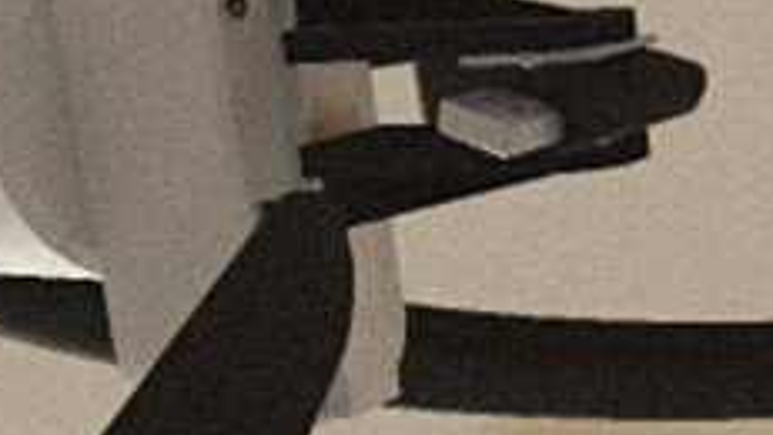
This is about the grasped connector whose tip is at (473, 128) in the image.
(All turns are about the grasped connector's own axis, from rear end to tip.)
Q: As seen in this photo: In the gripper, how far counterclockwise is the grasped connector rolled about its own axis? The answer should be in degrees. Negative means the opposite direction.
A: -18
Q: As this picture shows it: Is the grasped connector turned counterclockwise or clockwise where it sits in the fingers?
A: Clockwise
